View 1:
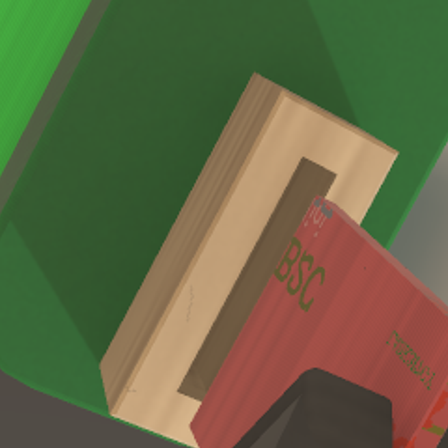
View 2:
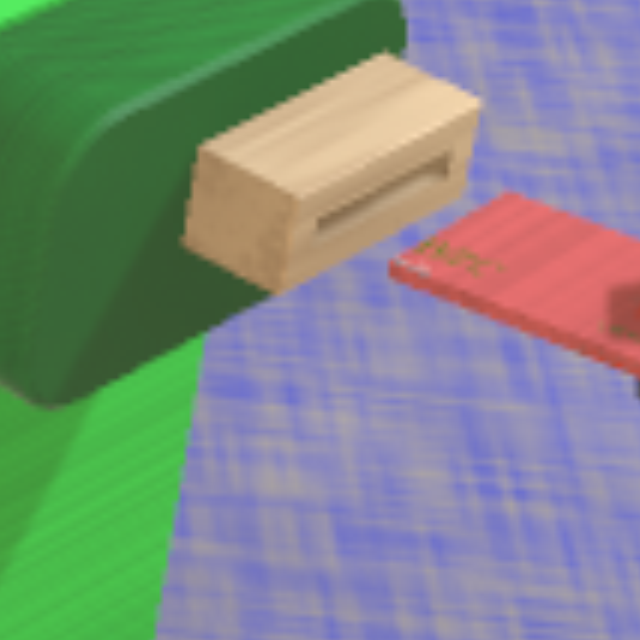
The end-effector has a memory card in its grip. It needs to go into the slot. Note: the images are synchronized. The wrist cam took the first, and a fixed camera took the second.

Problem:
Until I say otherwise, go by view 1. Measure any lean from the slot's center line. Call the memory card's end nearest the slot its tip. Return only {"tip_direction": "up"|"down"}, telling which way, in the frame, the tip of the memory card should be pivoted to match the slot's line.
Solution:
{"tip_direction": "down"}

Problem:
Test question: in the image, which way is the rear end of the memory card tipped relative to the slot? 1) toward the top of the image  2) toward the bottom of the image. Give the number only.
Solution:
2

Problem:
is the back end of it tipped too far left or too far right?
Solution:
right

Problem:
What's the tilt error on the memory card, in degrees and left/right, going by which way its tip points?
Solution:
4° left

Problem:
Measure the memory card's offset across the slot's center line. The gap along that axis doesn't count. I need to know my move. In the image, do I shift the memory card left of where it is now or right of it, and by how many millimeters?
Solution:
Right of it, 1 mm
